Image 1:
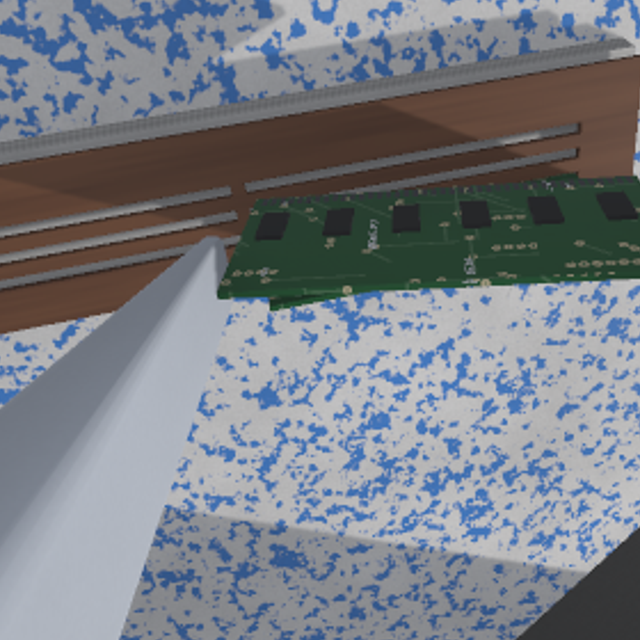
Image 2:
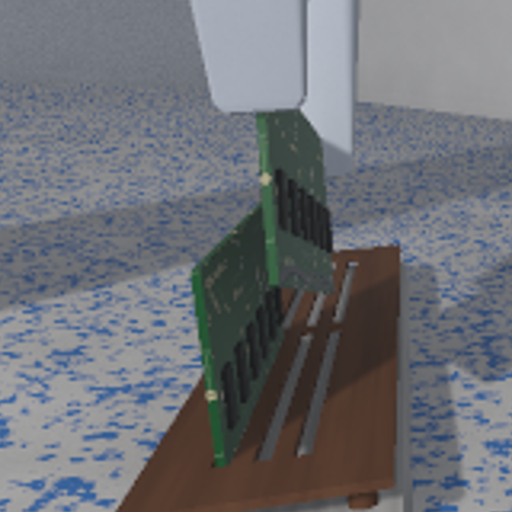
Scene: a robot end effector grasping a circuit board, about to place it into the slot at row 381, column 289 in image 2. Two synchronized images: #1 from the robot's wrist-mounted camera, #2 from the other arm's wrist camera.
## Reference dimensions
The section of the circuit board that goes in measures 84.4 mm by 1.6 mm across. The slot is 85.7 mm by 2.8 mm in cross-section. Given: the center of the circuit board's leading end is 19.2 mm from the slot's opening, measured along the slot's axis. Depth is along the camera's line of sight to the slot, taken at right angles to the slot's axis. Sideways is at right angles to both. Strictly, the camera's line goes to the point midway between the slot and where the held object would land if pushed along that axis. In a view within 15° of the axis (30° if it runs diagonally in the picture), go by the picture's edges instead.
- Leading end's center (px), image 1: (441, 190)
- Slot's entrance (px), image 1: (419, 182)
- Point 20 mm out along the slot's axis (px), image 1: (442, 215)
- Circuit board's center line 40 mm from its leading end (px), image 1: (450, 284)
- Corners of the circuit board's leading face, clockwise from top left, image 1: (265, 198), (626, 175), (625, 182), (266, 204)
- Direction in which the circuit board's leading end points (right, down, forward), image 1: [0.06, -0.53, 0.84]
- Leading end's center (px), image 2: (308, 290)
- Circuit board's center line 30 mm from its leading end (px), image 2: (296, 150)
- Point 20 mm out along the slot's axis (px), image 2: (278, 290)
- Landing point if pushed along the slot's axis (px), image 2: (318, 378)
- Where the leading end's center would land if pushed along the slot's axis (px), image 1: (418, 160)
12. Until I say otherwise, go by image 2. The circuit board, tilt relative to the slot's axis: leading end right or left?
Left
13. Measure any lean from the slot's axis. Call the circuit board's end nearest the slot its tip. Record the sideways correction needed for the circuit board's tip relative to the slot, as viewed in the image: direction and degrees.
Right, 2.1°
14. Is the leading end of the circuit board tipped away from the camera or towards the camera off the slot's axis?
Towards
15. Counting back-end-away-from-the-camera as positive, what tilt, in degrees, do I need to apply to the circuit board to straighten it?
-14.3 degrees
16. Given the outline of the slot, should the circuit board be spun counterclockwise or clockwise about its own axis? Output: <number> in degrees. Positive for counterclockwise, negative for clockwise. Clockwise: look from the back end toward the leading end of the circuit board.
+1.0
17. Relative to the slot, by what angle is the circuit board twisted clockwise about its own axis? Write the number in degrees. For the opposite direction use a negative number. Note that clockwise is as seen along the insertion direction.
+1.0
